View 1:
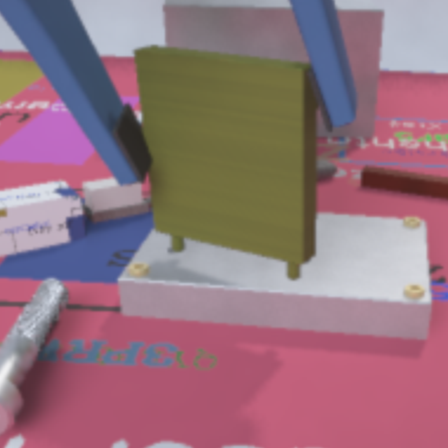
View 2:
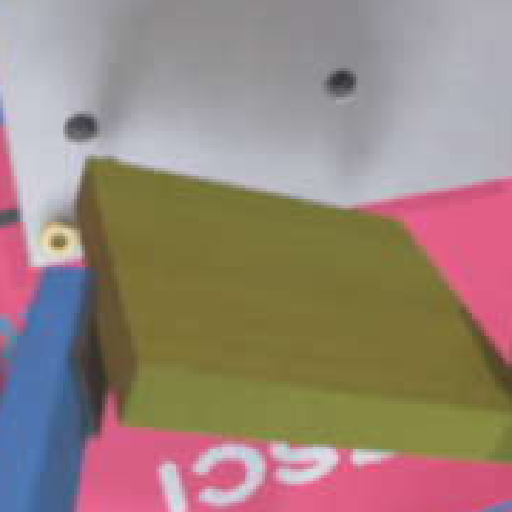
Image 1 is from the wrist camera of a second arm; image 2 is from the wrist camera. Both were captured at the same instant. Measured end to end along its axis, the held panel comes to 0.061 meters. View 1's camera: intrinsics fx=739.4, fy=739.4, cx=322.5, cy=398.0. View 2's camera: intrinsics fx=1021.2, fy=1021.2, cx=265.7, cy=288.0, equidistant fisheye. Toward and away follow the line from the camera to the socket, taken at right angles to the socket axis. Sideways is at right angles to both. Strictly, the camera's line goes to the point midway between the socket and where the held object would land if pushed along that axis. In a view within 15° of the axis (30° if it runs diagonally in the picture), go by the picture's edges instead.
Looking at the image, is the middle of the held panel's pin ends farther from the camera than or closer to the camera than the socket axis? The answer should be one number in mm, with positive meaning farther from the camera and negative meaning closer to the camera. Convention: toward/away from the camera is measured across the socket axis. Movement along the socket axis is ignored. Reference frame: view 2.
14.0
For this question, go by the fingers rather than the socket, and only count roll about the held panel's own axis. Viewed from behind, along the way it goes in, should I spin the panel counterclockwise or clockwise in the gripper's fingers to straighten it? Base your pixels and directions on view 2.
counterclockwise
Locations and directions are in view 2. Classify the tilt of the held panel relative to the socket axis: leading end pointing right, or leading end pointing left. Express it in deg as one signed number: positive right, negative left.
1
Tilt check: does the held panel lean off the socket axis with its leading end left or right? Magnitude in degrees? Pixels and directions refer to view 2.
Right, 1 degree
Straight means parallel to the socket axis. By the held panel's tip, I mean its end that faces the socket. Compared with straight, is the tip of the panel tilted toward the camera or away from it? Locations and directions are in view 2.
The tip is tilted 2° away from the camera.
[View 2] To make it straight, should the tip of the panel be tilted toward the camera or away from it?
The tip should be tilted 2° toward the camera.
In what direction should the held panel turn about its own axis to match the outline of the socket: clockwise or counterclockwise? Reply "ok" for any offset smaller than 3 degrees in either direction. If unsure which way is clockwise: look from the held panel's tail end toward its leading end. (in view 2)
Counterclockwise
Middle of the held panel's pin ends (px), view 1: (234, 263)
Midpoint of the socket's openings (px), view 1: (238, 254)
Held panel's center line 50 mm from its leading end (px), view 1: (225, 99)
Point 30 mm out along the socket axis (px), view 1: (235, 167)
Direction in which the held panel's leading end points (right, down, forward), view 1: [-0.02, 0.83, 0.56]
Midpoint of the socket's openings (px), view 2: (214, 105)
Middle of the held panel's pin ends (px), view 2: (234, 192)
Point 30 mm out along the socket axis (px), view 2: (265, 187)
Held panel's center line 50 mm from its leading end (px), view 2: (323, 367)
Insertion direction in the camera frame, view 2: [-0.28, -0.53, 0.80]
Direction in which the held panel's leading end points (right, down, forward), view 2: [-0.25, -0.52, 0.82]
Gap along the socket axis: 3.6 mm
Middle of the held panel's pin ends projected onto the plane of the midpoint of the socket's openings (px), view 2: (229, 182)
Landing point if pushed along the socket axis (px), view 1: (234, 273)
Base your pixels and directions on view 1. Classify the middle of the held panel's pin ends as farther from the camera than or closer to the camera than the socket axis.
Closer
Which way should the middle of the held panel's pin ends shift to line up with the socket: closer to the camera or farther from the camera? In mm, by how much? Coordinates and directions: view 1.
Farther, 14.7 mm
